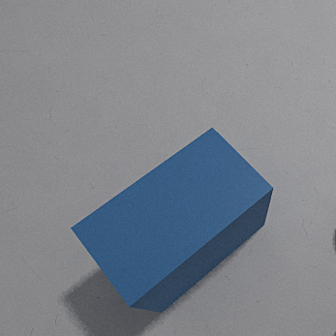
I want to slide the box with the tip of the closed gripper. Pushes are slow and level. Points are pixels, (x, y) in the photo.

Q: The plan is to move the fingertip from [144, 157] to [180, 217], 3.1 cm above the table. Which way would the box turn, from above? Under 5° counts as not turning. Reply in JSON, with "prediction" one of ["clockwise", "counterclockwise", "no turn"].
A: {"prediction": "no turn"}
